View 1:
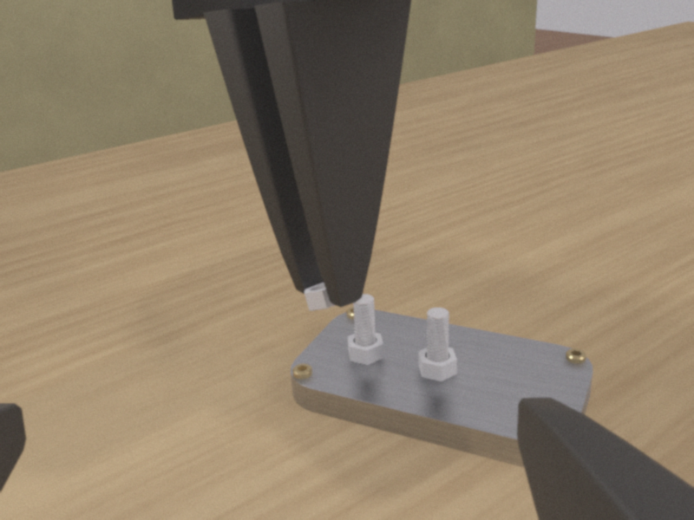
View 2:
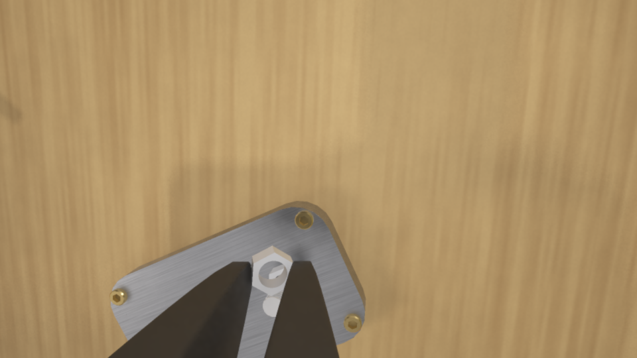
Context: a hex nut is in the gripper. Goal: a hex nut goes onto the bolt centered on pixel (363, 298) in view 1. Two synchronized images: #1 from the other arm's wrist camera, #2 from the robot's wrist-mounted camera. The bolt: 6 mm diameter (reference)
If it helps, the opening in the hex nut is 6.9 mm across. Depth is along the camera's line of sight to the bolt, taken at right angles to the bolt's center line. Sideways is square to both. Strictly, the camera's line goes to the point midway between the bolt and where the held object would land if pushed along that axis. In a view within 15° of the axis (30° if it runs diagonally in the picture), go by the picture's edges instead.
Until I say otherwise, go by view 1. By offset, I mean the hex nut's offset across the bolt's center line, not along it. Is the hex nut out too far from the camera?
No
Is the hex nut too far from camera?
No
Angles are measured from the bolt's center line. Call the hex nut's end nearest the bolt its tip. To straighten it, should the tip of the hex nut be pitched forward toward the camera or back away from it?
The tip should be pitched back away from the camera.
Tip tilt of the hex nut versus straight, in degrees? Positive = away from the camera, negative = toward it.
-17°
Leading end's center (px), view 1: (327, 304)
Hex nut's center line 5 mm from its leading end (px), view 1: (322, 287)
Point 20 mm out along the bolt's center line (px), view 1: (361, 233)
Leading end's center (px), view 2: (270, 266)
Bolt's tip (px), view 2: (273, 307)
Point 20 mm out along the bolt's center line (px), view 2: (250, 351)
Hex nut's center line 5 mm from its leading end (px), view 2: (272, 274)
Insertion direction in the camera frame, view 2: [0.14, -0.18, 0.97]
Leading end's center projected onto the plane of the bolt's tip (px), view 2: (273, 262)
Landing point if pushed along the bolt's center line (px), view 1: (327, 313)
